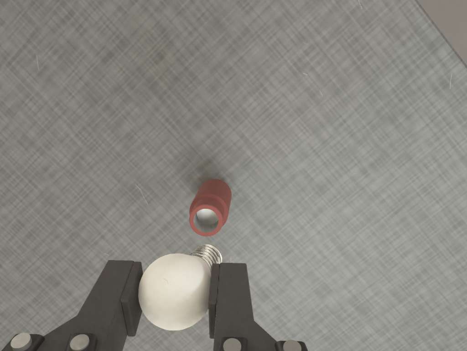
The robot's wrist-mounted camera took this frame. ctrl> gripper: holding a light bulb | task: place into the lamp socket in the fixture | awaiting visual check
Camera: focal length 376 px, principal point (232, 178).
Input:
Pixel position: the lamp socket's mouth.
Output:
(206, 220)
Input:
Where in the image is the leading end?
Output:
(209, 257)
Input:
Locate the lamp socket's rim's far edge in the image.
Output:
(202, 232)
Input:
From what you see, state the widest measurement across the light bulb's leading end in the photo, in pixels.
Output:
29 px
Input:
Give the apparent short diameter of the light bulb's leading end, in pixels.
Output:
24 px
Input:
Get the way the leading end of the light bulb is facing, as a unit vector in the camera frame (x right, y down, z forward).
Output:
[0.36, -0.23, 0.90]
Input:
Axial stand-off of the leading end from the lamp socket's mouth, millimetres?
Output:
46.0 mm
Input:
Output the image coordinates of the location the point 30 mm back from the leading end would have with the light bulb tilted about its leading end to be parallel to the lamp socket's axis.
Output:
(199, 297)
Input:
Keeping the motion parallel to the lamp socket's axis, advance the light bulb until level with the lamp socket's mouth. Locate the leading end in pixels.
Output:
(218, 218)
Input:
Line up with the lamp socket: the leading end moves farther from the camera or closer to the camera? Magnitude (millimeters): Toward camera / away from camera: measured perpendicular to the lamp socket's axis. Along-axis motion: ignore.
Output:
farther, 3.2 mm
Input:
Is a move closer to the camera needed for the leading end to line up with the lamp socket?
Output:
no
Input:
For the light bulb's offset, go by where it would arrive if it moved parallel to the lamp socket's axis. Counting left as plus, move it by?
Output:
6.1 mm
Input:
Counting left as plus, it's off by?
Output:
-6.1 mm
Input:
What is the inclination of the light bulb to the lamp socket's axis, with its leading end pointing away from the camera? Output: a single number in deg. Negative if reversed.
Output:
-6
